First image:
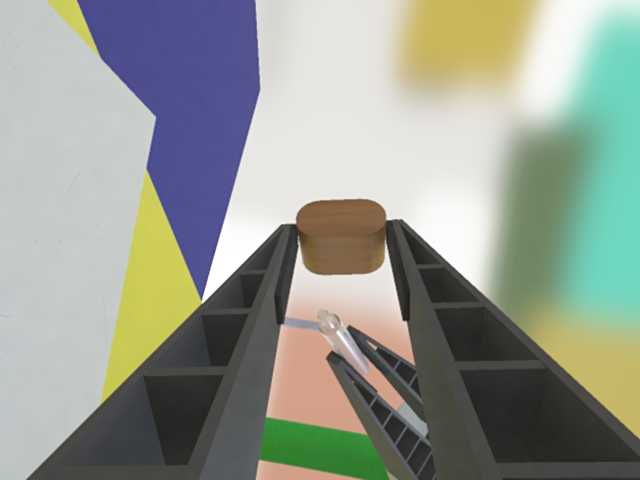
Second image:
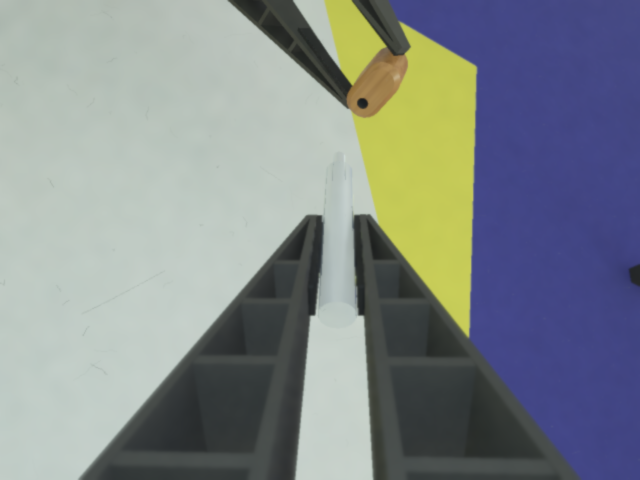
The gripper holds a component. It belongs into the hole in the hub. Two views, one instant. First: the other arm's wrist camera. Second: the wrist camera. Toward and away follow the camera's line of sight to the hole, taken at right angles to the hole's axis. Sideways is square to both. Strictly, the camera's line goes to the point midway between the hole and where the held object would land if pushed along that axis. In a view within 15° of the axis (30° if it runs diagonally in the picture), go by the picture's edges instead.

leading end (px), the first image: (322, 314)
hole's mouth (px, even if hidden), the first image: (324, 260)
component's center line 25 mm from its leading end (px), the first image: (340, 339)
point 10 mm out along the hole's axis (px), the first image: (327, 283)
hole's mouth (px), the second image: (362, 103)
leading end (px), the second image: (339, 156)
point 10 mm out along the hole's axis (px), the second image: (355, 116)
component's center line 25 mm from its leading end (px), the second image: (338, 206)
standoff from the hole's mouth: 28.8 mm
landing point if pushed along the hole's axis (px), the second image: (362, 113)
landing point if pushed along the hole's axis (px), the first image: (314, 254)

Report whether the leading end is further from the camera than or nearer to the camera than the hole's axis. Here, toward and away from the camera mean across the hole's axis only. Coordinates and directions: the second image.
further

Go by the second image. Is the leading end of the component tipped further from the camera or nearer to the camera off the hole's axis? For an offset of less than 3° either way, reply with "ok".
further

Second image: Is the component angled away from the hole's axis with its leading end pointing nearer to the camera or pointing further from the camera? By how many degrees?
8° further

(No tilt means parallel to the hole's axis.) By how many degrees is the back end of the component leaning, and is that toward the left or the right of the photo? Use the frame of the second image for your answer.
13°, toward the right.
